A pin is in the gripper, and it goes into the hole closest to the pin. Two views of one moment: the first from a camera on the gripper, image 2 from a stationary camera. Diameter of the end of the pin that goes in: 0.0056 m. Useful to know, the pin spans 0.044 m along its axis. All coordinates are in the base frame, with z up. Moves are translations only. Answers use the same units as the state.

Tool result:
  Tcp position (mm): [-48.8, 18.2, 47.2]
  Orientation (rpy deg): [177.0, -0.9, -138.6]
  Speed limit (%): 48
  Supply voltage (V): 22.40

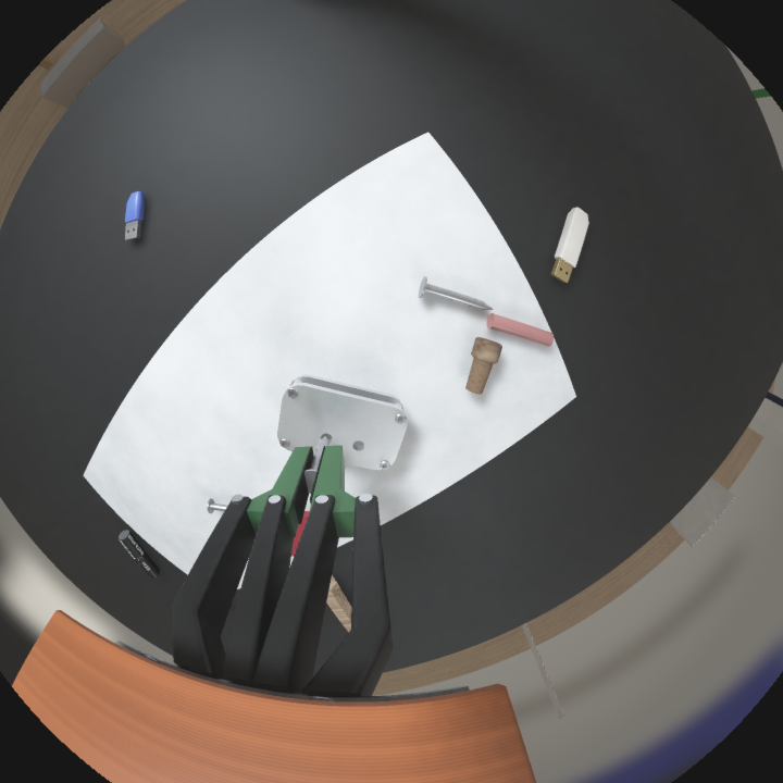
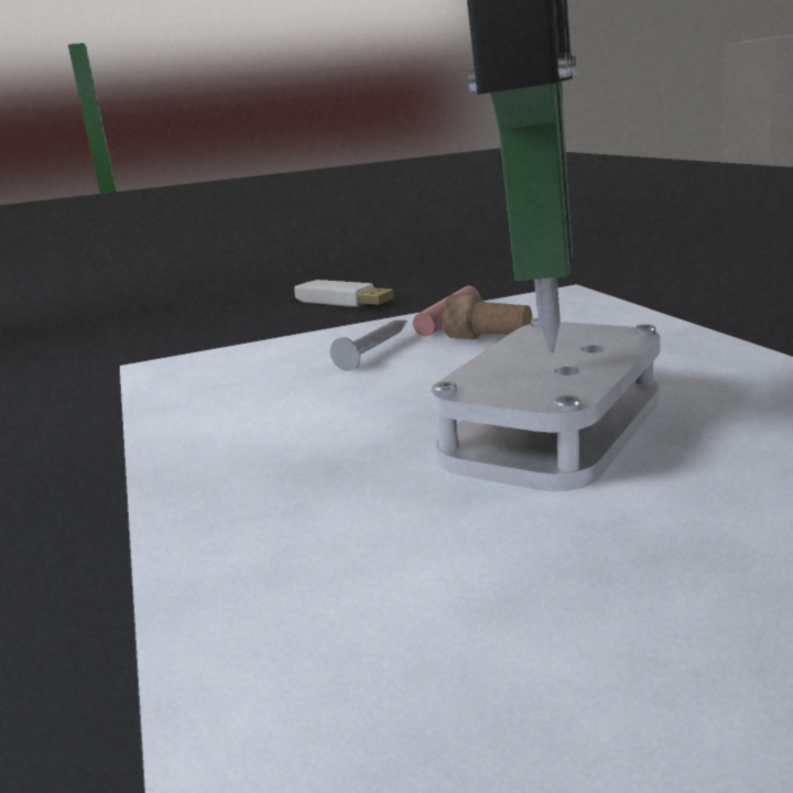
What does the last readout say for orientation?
[177.0, -0.9, -138.6]
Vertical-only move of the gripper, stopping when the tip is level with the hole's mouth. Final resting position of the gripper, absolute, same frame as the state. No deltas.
[-48.8, 18.2, 42.4]
